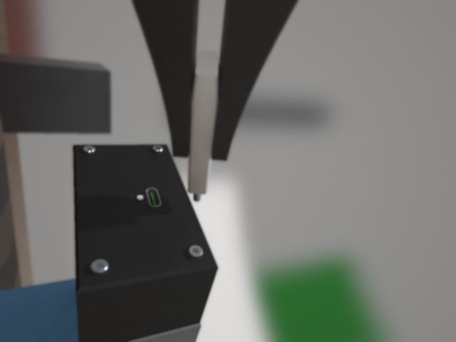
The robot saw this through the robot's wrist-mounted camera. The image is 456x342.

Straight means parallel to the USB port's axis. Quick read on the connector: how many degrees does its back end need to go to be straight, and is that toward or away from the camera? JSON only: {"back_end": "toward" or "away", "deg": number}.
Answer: {"back_end": "away", "deg": 14}

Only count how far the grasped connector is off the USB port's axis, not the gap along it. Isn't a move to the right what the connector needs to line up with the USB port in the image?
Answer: No

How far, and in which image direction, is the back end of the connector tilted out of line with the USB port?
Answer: 6° to the left

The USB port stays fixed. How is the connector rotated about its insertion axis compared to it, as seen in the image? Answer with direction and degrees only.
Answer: clockwise 19 degrees

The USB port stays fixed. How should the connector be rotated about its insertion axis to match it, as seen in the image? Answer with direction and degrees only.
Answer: counterclockwise 19 degrees

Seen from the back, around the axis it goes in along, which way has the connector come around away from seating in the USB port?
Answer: Clockwise
